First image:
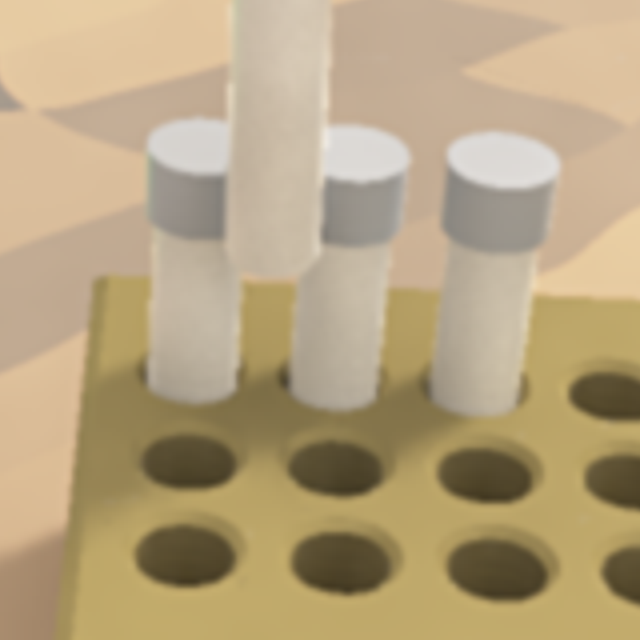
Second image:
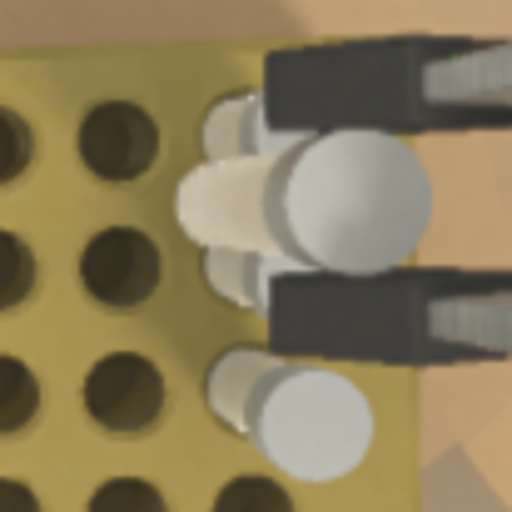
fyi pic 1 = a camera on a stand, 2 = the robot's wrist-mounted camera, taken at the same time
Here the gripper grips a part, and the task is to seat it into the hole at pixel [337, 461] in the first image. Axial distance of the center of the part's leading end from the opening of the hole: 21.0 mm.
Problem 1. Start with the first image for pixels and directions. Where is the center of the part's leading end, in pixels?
[272, 256]
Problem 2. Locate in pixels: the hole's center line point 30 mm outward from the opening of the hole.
[359, 225]
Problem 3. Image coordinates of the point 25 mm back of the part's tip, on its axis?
[280, 44]
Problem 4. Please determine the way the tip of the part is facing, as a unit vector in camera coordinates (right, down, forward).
[-0.02, 0.83, 0.56]
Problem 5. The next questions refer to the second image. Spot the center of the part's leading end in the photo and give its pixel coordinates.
[218, 204]
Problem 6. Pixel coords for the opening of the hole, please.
[122, 267]
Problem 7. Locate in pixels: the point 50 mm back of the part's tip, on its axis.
[350, 201]
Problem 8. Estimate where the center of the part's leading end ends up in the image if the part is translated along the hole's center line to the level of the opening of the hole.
[182, 200]
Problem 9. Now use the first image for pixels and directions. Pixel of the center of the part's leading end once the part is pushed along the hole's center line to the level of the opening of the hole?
[261, 416]
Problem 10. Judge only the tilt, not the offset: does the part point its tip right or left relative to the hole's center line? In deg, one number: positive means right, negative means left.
+1.5
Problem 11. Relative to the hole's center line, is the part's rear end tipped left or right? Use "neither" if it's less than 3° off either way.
neither
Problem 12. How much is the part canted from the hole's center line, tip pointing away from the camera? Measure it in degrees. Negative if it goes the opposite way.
-0.2
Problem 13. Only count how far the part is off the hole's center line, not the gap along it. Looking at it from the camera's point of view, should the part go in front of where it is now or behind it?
front
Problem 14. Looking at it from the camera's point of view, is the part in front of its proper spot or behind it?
behind
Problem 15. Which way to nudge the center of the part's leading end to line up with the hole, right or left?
right
